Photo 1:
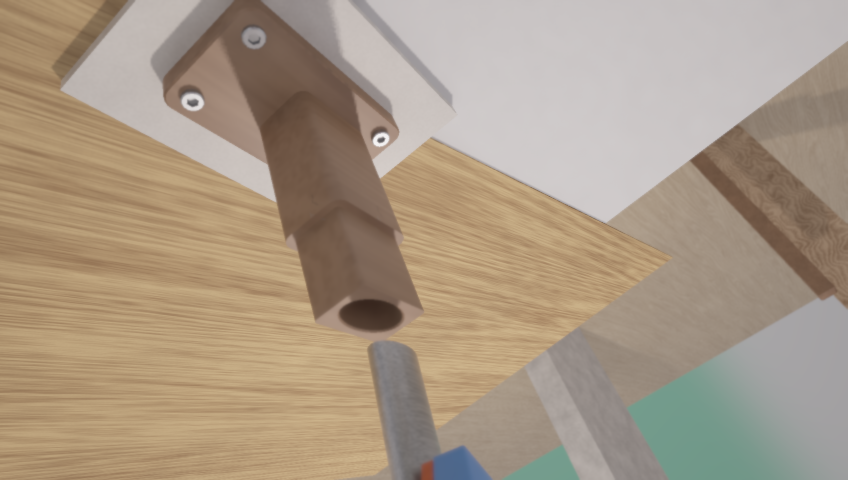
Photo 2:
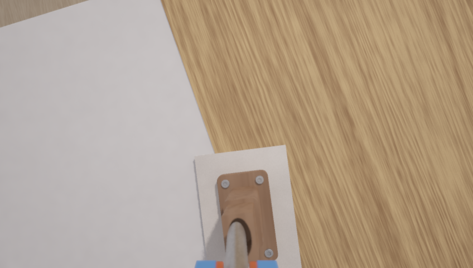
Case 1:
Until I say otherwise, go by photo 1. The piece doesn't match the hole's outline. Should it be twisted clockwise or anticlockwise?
anticlockwise
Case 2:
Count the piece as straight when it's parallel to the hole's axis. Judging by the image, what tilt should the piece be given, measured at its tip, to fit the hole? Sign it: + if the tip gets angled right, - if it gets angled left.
-6°
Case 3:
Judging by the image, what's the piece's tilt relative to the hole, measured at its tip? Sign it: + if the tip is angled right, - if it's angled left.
6°
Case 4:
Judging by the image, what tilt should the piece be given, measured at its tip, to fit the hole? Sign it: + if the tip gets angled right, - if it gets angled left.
-6°
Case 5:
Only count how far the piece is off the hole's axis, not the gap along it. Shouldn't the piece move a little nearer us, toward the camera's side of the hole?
Yes
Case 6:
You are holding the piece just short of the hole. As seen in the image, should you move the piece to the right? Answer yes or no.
No
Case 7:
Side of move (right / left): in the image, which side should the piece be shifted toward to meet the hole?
Left
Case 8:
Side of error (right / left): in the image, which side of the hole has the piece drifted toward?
Right
